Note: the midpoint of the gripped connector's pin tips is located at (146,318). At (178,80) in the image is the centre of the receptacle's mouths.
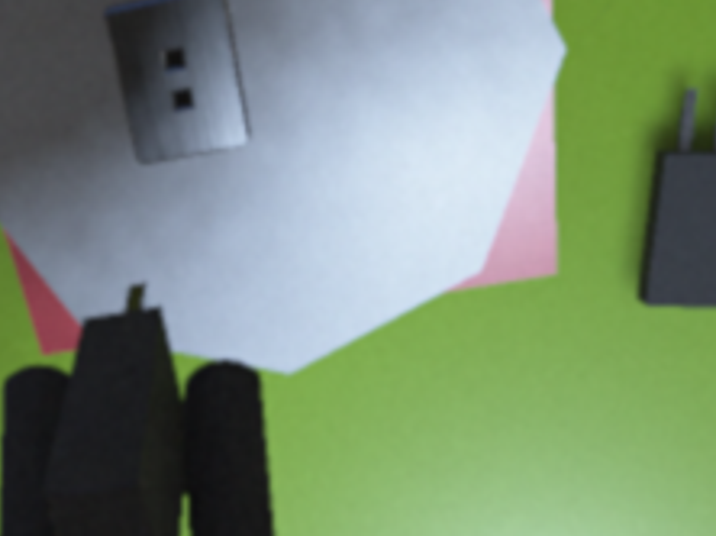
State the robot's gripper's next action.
It's lined up and straight, so slide it straight in.

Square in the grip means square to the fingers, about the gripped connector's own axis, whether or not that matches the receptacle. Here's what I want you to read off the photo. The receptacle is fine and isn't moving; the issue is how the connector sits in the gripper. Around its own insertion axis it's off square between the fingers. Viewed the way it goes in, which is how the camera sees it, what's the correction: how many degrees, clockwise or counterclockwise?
11 degrees clockwise

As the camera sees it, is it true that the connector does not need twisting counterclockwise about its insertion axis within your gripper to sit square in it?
Yes

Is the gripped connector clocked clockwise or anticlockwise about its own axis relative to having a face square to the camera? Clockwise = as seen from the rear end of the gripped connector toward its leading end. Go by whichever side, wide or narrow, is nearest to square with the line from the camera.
Anticlockwise

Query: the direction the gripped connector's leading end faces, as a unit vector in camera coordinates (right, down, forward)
[0.08, -0.60, 0.80]

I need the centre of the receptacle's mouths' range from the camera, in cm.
16.0 cm

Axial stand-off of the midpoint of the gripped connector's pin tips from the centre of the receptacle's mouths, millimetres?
63.1 mm

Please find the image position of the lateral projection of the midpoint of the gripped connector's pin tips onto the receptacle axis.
(142,319)

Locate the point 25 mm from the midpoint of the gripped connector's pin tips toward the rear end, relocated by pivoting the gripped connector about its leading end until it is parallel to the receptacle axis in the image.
(120,496)

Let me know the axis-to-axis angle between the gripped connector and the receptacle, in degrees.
0°
